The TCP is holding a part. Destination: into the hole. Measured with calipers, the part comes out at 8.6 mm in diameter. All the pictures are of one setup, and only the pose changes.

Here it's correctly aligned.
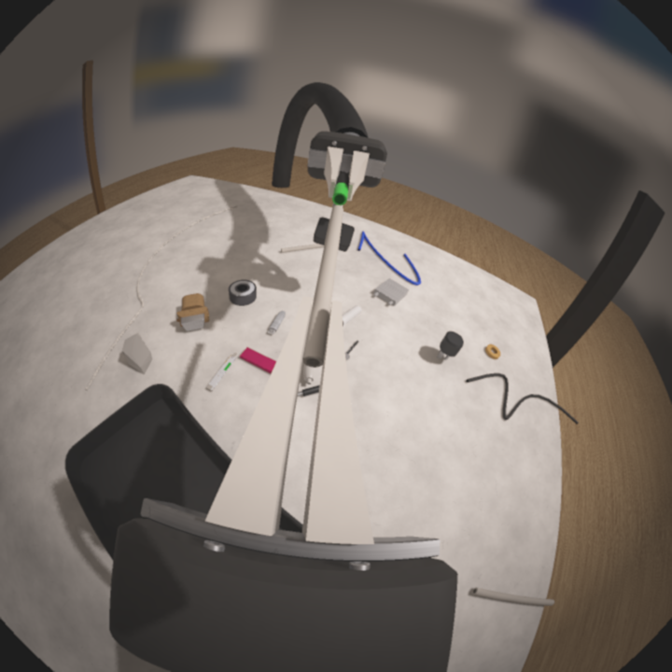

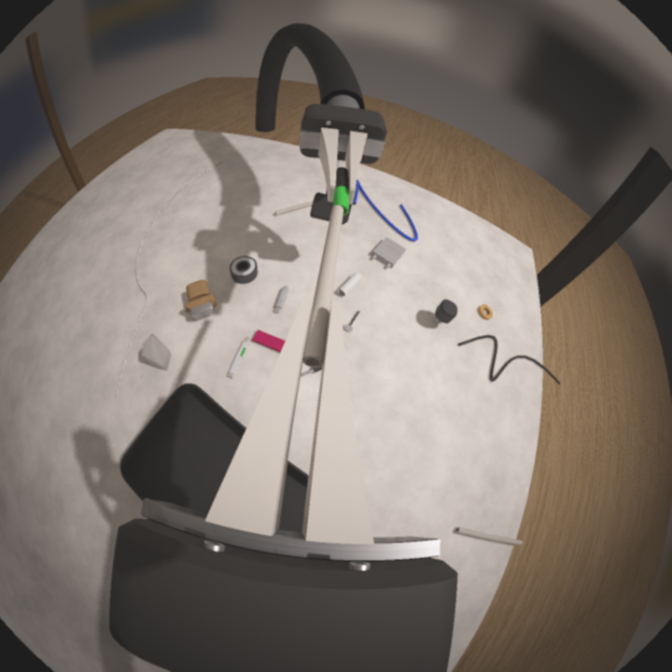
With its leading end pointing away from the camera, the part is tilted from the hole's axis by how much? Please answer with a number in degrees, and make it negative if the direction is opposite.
18

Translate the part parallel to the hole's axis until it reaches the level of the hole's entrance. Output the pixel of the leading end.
[337, 204]
